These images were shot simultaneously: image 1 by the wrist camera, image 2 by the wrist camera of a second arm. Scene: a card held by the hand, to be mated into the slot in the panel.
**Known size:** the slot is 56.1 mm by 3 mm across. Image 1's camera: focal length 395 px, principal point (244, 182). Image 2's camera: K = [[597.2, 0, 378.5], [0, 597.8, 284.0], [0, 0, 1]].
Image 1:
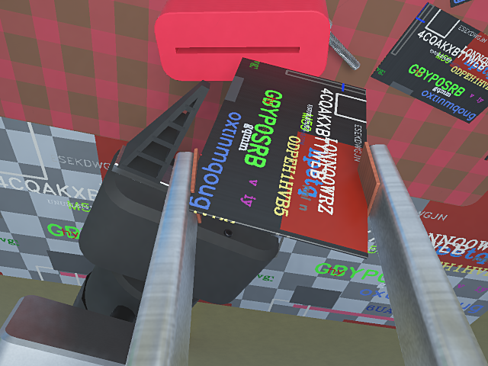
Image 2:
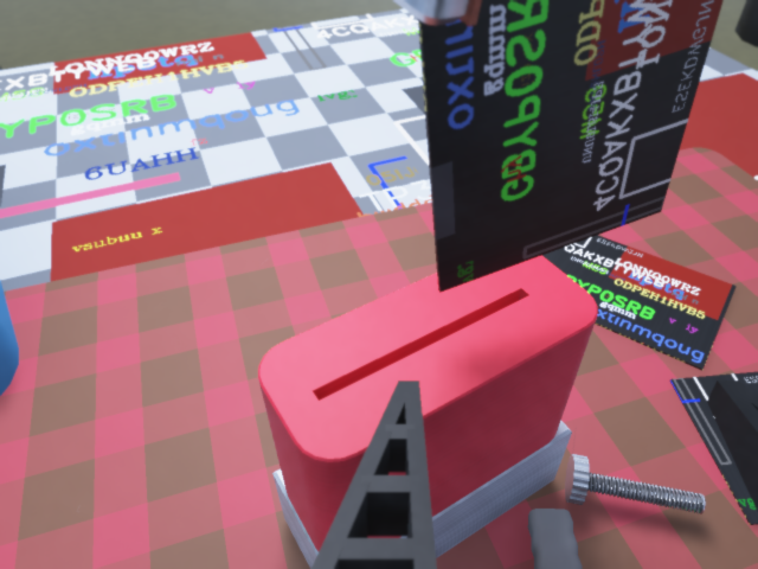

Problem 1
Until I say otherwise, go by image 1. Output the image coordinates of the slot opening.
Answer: (236, 50)
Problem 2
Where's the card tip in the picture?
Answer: (303, 73)
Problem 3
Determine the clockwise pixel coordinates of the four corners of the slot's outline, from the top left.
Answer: (175, 47), (299, 46), (299, 53), (176, 53)
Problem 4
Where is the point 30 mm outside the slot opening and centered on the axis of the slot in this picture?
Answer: (230, 86)
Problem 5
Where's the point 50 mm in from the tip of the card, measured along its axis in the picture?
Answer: (288, 149)
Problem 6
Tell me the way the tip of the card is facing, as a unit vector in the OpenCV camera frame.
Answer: [0.20, -0.70, 0.68]
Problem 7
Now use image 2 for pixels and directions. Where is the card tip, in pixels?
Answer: (552, 250)
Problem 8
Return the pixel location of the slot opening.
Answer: (428, 339)
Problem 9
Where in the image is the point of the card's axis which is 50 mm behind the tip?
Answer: (581, 23)
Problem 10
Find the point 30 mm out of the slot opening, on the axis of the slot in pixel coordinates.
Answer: (436, 232)
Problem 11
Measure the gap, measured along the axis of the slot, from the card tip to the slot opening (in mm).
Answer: 15 mm
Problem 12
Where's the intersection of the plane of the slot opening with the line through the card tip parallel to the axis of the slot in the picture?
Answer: (541, 297)
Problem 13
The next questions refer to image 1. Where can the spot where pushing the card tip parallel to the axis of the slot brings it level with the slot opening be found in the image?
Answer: (302, 57)
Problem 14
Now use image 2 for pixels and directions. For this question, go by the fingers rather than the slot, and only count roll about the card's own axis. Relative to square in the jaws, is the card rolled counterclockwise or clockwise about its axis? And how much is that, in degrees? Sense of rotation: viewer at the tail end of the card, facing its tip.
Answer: Clockwise, 11.9°
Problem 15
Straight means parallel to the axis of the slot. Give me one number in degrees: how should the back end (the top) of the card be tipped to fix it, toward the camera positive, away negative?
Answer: -5.5°
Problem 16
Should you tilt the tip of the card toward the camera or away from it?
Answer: toward
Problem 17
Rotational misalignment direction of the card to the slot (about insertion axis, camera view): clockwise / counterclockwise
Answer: clockwise
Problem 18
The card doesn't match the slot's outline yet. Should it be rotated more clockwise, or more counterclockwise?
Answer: It should be rotated more counterclockwise.
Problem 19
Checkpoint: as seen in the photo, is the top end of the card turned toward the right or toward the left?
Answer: left
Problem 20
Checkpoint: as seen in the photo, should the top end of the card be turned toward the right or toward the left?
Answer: right
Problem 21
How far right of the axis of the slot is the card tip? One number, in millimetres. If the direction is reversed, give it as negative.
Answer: +23
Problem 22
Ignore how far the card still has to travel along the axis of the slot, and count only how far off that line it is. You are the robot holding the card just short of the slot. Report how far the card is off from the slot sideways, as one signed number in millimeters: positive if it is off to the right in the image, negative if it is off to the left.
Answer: +23 mm
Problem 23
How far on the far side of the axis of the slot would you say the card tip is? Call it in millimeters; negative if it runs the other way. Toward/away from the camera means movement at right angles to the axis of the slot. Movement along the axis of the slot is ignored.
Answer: +19
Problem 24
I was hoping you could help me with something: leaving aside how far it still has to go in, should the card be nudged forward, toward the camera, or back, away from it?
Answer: forward
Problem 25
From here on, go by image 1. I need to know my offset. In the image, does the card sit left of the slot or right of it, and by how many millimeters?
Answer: Right of it, 30 mm
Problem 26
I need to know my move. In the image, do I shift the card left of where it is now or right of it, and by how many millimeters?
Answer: Left of it, 30 mm
